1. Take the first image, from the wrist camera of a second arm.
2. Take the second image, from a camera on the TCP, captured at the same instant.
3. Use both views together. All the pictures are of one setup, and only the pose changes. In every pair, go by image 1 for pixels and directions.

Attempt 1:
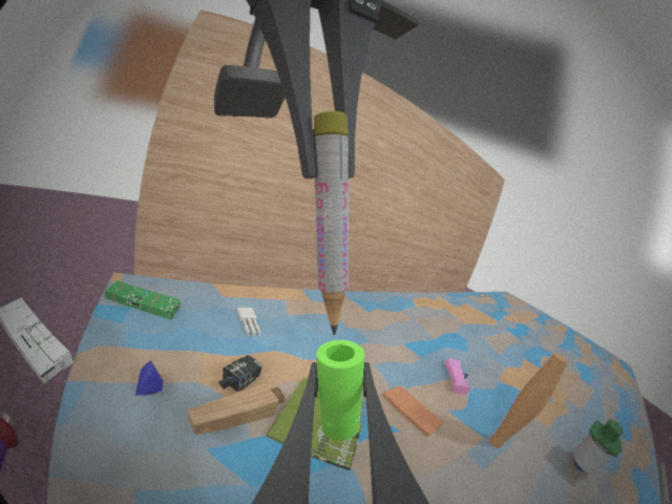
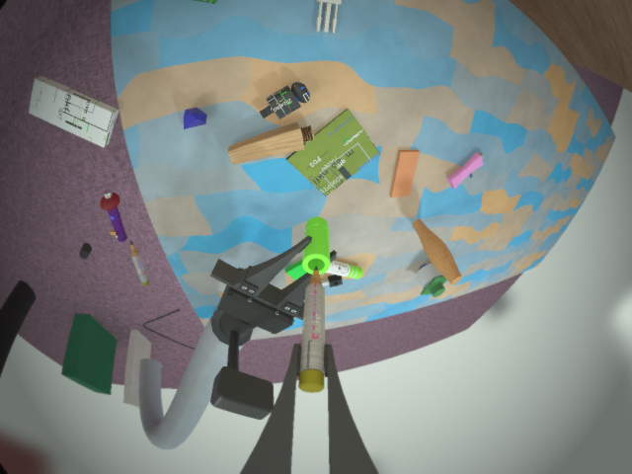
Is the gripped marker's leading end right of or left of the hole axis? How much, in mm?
3 mm left
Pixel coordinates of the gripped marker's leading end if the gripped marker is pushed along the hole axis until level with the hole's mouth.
[334, 347]
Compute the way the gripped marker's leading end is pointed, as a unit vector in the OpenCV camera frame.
[0.01, 0.97, 0.26]

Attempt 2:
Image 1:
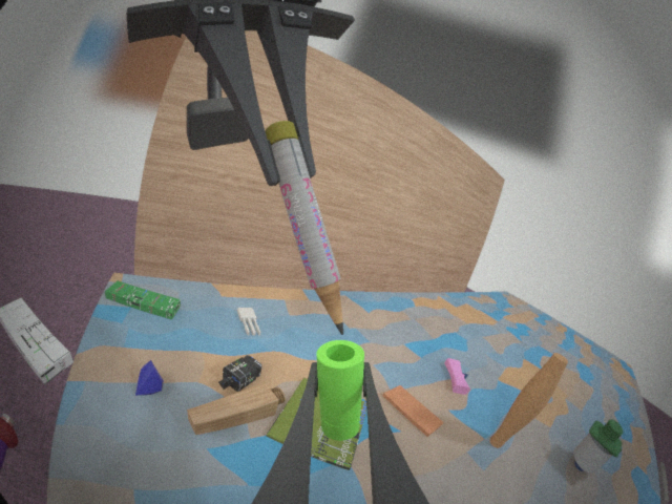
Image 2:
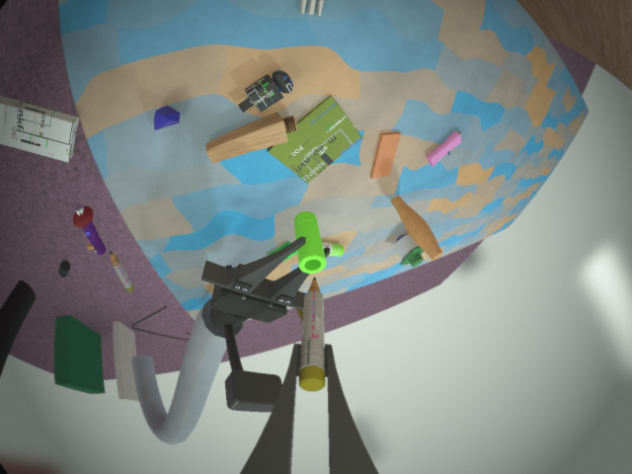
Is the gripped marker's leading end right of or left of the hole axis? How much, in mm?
1 mm right
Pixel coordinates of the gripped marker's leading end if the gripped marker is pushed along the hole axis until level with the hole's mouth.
[342, 354]
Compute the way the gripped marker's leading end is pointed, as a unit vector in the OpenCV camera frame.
[0.29, 0.95, 0.08]

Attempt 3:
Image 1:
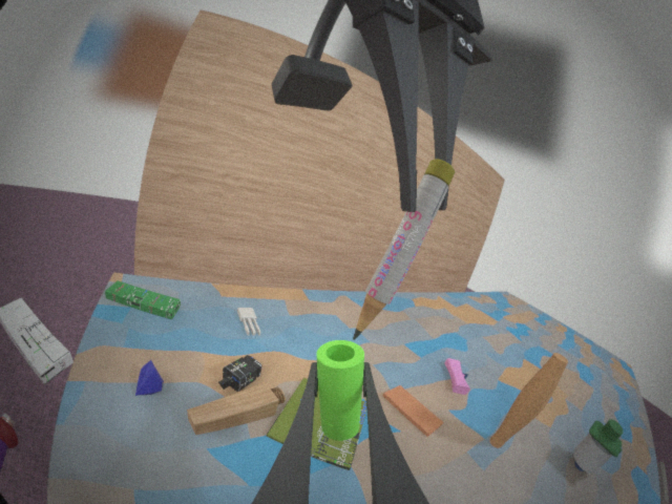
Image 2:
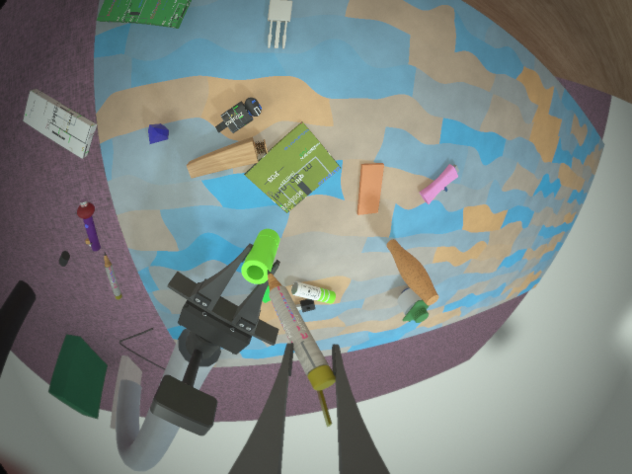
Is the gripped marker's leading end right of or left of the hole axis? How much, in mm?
6 mm right
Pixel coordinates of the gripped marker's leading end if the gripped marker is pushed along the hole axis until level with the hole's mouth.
[353, 341]
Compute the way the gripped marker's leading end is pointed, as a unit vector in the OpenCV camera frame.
[-0.45, 0.89, 0.10]

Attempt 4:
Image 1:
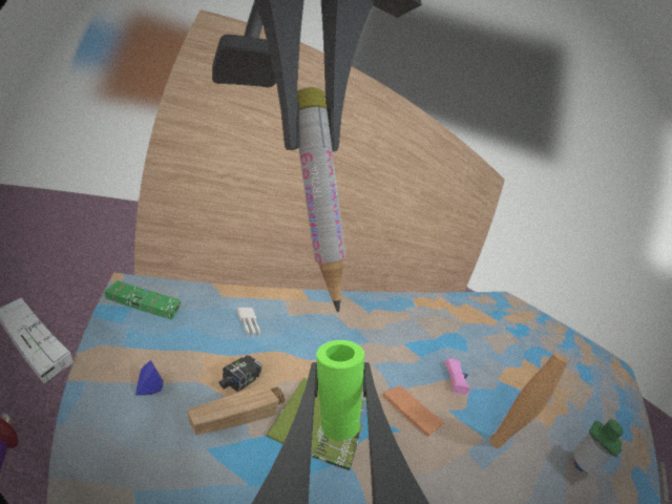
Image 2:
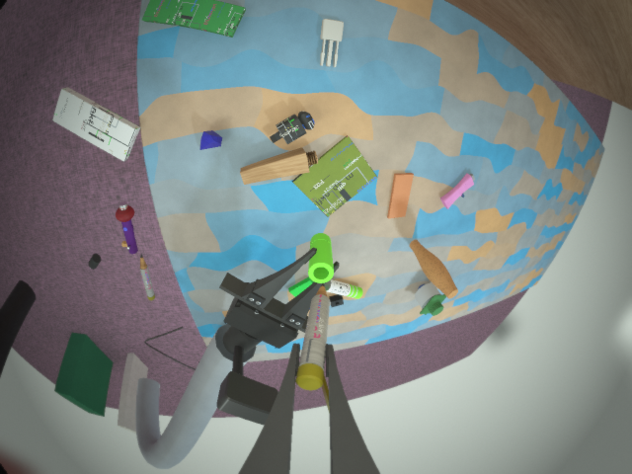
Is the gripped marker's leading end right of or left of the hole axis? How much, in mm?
1 mm left
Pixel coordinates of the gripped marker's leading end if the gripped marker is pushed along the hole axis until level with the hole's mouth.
[338, 347]
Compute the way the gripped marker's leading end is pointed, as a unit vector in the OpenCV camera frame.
[0.13, 0.97, 0.21]
